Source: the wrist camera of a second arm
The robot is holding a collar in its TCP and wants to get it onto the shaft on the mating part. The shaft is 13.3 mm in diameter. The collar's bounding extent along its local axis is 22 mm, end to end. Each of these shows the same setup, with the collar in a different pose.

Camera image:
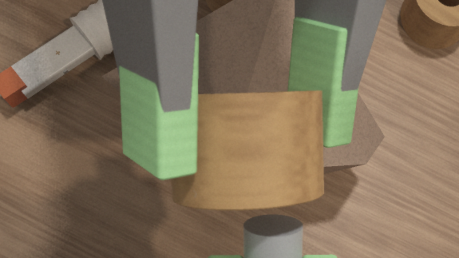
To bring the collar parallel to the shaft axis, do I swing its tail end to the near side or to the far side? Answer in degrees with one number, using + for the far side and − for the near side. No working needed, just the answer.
-9

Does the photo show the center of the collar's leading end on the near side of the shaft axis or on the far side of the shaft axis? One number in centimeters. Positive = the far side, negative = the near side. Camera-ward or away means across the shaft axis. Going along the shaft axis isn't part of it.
0.1
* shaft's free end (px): [273, 225]
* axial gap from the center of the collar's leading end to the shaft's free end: 0.7 cm

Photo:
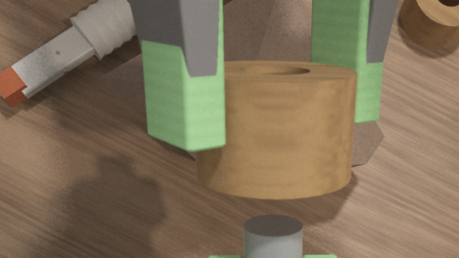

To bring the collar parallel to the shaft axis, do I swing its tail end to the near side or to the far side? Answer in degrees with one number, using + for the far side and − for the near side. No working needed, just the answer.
0

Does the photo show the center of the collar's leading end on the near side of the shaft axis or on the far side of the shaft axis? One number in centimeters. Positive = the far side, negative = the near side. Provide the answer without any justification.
0.0
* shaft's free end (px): [273, 225]
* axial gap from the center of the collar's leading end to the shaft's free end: 1.2 cm
